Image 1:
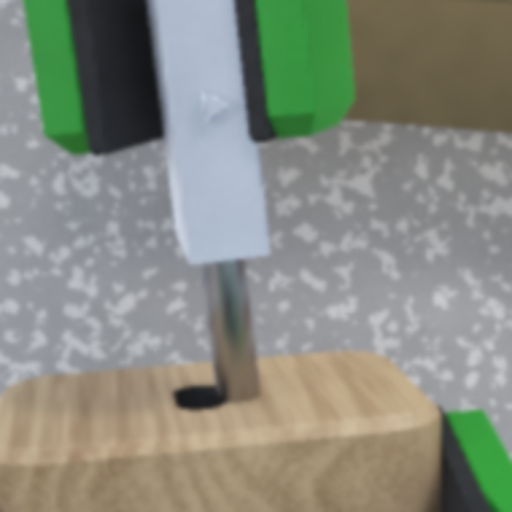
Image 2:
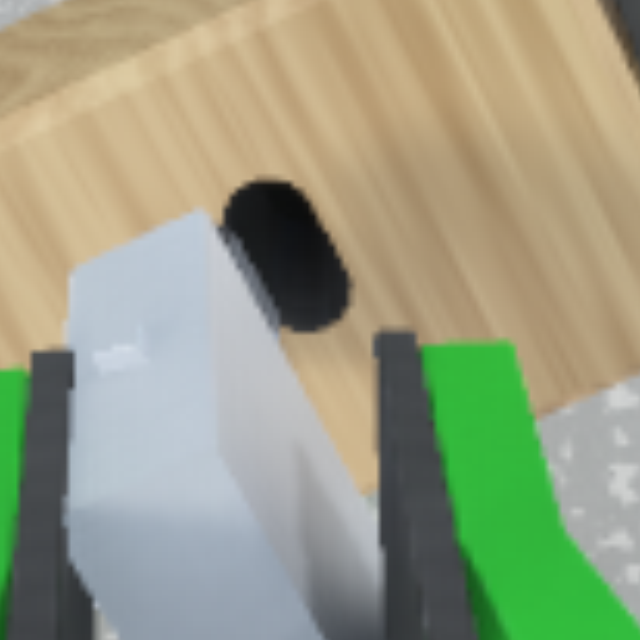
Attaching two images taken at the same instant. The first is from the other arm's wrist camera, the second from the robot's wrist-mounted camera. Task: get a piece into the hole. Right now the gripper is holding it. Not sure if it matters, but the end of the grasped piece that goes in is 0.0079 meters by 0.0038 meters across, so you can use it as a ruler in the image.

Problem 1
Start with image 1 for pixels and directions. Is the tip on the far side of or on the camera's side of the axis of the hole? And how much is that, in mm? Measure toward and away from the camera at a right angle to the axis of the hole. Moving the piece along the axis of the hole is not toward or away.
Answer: 0 mm

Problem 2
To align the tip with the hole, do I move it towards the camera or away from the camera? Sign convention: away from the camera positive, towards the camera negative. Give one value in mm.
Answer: 0

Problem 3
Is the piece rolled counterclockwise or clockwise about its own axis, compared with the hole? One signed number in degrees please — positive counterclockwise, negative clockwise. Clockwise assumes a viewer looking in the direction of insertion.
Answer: -0.3

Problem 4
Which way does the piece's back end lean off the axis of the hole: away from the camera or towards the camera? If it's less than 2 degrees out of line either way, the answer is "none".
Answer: none

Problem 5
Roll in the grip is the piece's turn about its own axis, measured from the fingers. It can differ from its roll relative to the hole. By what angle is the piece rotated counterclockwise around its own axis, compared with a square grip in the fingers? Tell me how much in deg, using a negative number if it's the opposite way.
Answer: 23.8
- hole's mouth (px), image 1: (199, 397)
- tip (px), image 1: (238, 391)
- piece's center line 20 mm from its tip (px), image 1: (211, 174)
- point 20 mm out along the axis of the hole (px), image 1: (183, 178)
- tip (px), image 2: (222, 288)
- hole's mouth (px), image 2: (287, 256)
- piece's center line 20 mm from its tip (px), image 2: (233, 472)
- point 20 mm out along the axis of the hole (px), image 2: (284, 446)
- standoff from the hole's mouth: 0 mm
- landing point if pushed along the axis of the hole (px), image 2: (222, 286)
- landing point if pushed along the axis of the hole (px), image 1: (238, 393)

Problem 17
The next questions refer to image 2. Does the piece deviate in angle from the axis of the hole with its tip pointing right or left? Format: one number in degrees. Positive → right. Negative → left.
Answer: -2.8

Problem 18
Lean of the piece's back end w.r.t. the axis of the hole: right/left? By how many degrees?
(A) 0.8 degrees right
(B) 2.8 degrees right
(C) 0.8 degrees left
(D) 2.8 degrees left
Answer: B
